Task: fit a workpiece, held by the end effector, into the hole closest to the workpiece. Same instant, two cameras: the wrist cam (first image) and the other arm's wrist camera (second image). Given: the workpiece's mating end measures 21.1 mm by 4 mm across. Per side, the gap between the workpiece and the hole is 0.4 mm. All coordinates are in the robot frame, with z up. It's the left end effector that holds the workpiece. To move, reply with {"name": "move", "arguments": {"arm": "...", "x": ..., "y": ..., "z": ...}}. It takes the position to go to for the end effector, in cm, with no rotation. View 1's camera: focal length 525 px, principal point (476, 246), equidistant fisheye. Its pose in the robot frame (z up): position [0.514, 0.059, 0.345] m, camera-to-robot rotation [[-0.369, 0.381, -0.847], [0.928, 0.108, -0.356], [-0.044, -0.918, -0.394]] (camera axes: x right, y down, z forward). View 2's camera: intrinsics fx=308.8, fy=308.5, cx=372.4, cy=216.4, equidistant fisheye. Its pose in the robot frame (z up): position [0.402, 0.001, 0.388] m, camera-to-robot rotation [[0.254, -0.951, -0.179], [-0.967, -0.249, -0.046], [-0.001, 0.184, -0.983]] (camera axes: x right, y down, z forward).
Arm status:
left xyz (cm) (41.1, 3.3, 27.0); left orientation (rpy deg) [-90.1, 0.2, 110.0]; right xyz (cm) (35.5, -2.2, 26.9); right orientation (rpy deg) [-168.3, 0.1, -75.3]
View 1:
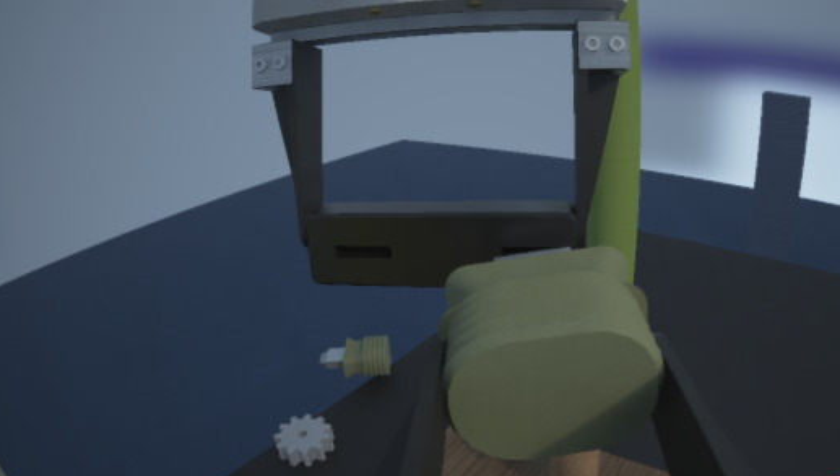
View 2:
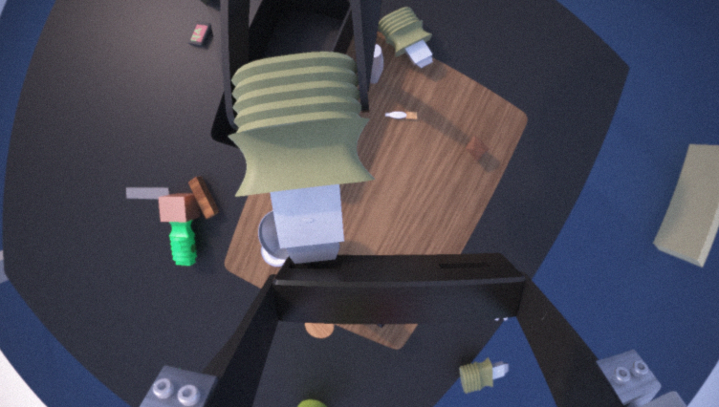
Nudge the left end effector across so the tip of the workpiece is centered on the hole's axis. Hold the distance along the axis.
{"name": "move", "arguments": {"arm": "left", "x": 41.1, "y": 3.3, "z": 27.0}}

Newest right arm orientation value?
[-168.3, 0.1, -75.3]
